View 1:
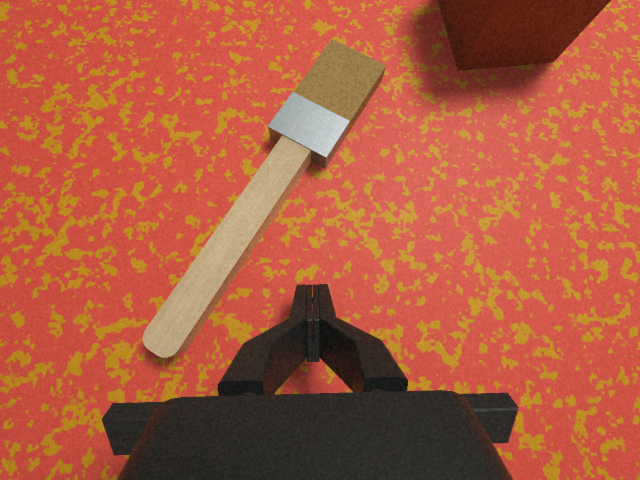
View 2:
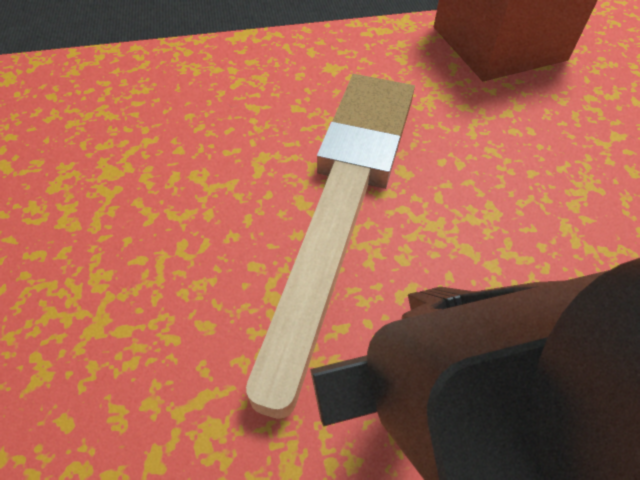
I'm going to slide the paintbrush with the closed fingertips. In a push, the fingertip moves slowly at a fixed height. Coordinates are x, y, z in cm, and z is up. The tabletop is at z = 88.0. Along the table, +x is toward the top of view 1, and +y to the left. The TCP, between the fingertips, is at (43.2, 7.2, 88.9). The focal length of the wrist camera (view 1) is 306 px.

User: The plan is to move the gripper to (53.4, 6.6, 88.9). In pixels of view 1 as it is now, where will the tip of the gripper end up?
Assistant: (324, 119)

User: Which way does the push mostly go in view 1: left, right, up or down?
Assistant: up

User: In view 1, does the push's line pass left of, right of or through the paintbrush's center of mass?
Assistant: Right of it

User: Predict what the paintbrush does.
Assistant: It slides, and turns counterclockwise by about 10° (seen from above).

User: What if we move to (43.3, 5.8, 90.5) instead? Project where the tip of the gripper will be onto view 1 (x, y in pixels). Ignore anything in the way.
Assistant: (346, 299)

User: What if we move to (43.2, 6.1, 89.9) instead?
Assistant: (337, 301)

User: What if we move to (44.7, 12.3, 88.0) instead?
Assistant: (213, 274)
